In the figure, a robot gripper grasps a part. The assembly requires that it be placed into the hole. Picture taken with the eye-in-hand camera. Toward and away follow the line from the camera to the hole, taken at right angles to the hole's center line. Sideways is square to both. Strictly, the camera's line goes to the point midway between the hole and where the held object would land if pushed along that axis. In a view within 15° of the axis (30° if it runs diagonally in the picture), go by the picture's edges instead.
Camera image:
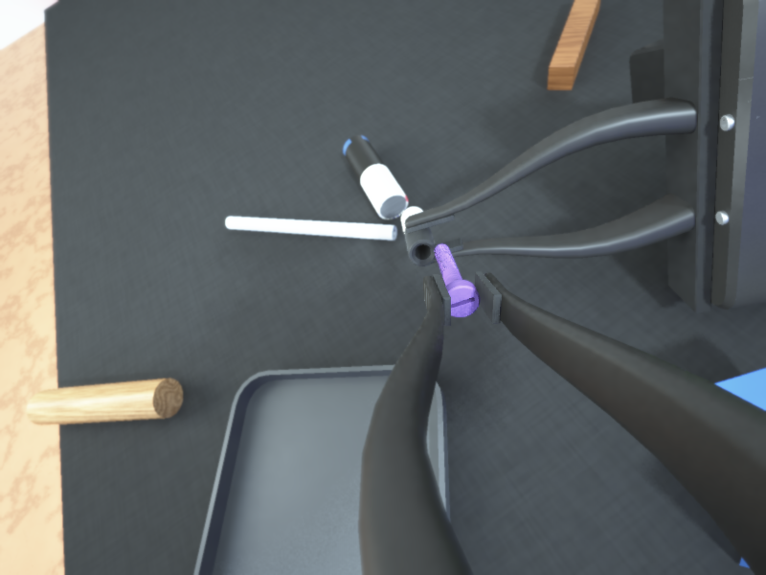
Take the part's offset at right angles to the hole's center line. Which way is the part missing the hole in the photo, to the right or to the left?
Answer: It's missing it to the right.
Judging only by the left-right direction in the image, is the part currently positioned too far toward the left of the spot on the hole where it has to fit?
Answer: No
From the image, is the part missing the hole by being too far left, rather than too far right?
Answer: No
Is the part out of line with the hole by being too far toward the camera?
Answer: Yes
